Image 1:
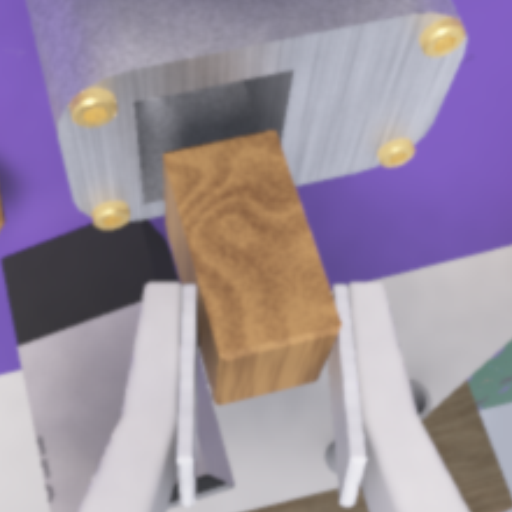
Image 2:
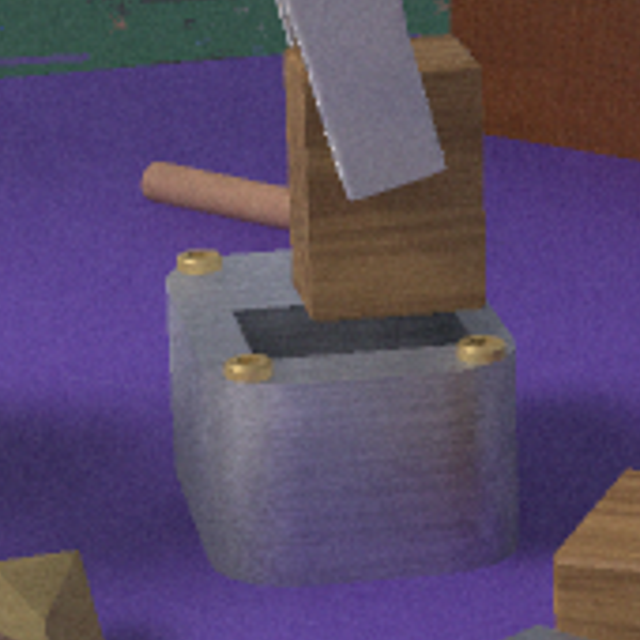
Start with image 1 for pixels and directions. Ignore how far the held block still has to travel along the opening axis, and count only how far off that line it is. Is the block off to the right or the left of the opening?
It's off to the left.

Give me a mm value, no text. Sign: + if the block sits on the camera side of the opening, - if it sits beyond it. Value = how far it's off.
-4.9

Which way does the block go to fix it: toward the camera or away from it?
Toward the camera, 4.9 mm.

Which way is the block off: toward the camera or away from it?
Away from the camera, 4.9 mm.
